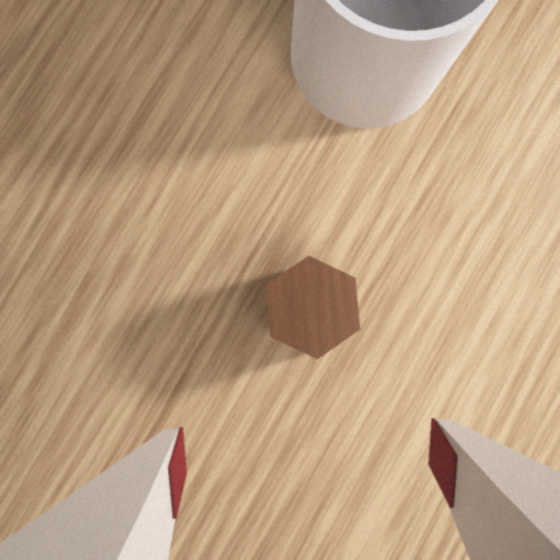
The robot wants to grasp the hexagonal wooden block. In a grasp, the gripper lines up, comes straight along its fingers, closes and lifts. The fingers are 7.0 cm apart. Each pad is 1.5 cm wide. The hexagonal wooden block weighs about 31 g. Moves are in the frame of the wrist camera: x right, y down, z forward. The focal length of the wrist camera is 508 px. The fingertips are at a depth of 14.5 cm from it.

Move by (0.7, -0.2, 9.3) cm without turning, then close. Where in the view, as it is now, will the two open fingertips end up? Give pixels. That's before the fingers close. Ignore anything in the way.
(236, 379) and (384, 374)

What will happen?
The fingers miss it, and close on air.

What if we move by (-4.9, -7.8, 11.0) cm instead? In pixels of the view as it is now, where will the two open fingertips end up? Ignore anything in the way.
(128, 221) and (268, 217)

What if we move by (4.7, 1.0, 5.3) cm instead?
(332, 431) and (510, 425)

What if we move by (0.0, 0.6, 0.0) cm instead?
(185, 470) and (429, 461)

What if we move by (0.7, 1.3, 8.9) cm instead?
(235, 413) and (387, 408)

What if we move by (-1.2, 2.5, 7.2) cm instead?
(188, 451) and (351, 445)

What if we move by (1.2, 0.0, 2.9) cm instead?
(236, 421) and (438, 414)
